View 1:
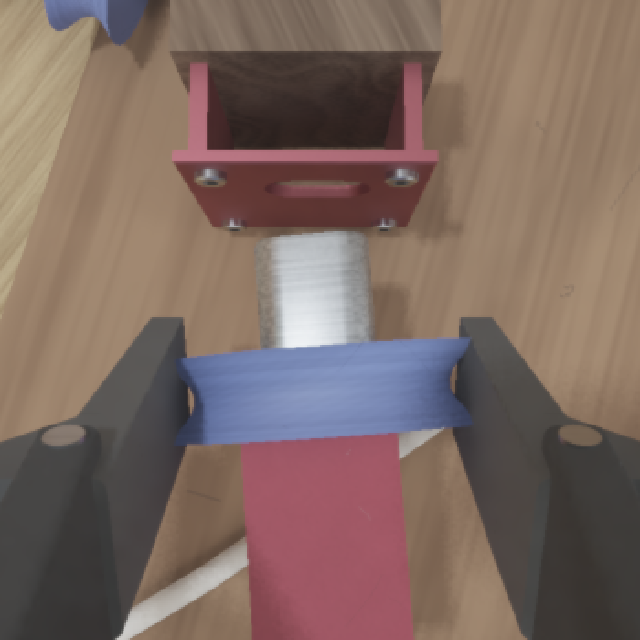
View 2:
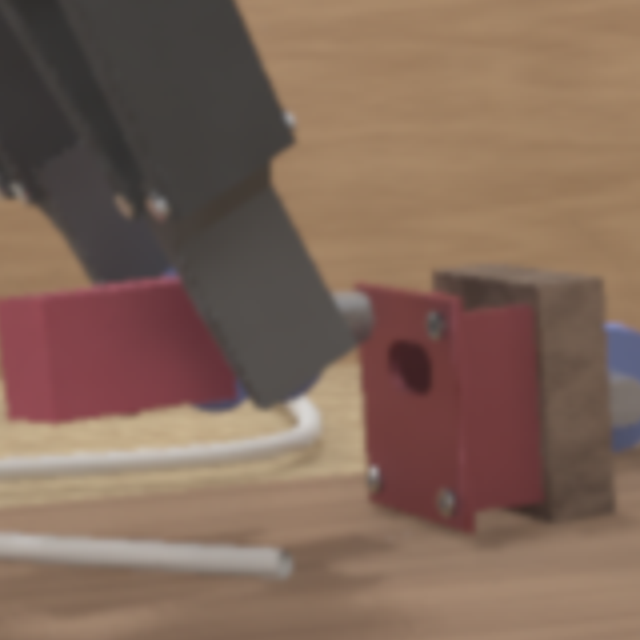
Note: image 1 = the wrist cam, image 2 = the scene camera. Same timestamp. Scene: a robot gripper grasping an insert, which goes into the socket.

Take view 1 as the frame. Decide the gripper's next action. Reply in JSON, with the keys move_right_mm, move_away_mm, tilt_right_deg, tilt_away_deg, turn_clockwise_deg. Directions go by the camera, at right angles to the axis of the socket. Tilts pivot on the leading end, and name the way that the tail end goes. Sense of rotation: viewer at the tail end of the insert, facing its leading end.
{"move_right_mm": 1.1, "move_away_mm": 11.2, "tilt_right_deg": -4, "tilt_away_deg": 0, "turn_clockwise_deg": 4}

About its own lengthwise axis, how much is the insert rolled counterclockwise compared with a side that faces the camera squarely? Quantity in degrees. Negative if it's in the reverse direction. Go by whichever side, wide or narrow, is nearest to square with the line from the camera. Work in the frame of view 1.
4.1

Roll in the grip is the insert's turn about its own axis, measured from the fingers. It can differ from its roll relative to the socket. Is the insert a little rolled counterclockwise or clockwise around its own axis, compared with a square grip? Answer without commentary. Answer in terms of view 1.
counterclockwise

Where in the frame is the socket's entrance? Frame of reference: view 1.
(317, 189)

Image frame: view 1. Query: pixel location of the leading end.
(310, 239)

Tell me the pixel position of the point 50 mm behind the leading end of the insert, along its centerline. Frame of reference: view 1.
(331, 549)

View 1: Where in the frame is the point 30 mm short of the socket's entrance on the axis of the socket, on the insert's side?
(317, 354)

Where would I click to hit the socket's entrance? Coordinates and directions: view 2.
(409, 367)

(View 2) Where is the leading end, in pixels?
(350, 317)

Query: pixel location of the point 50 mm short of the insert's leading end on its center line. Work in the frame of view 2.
(115, 348)

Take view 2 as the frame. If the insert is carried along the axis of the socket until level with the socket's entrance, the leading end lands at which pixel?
(403, 311)

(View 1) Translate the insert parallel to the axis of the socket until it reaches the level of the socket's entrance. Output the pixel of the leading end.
(310, 170)

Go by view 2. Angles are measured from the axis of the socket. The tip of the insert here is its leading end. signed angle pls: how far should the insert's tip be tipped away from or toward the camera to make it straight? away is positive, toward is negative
-3.9°

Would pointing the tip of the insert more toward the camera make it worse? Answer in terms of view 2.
No
